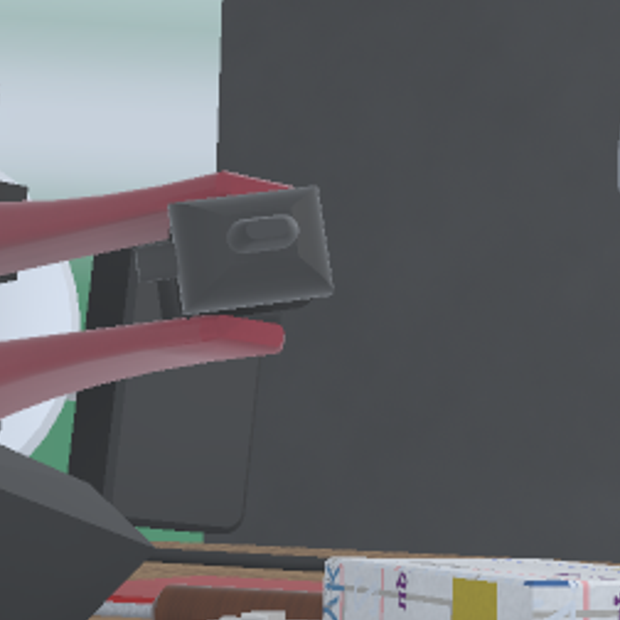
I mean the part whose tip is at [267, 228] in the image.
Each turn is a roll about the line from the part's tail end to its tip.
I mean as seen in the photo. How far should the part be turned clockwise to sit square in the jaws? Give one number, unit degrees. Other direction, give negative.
+14
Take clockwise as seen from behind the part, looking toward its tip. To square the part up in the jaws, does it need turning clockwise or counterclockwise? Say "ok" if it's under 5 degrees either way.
Counterclockwise
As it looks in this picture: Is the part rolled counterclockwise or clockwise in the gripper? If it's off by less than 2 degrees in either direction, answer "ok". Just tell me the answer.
Counterclockwise
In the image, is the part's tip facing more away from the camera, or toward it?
Toward
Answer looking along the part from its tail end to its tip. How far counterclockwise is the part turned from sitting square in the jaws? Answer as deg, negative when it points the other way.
-14
